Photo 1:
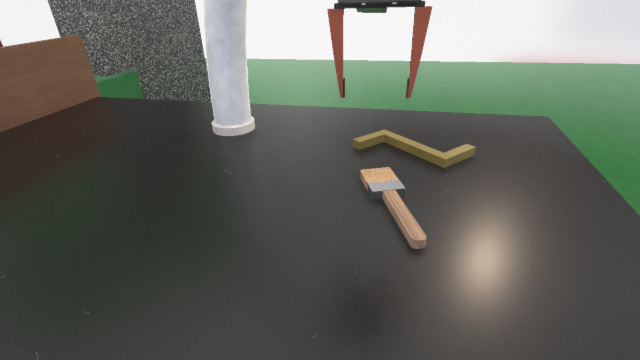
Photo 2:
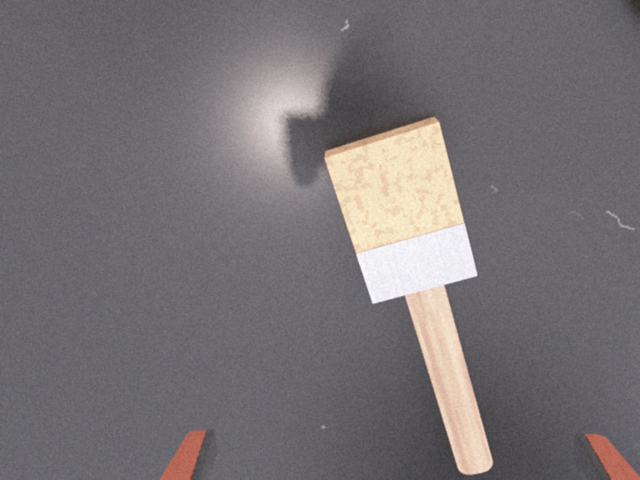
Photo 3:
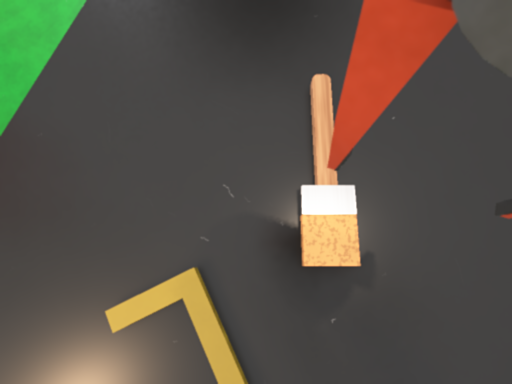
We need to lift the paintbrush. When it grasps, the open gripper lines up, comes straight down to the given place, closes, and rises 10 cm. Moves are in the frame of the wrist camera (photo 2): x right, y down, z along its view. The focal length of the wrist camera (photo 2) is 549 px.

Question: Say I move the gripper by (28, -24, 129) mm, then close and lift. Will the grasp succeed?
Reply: Yes.

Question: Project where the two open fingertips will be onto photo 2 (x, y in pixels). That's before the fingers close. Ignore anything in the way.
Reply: (330, 286) and (505, 286)

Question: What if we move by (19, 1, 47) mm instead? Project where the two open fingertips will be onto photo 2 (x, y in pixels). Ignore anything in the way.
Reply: (304, 388) and (564, 389)

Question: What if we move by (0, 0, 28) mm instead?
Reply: (235, 403) and (526, 405)

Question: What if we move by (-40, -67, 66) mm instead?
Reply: (136, 179) and (366, 176)

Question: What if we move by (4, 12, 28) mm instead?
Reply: (250, 445) and (540, 448)

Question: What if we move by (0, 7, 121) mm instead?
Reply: (267, 357) and (446, 358)
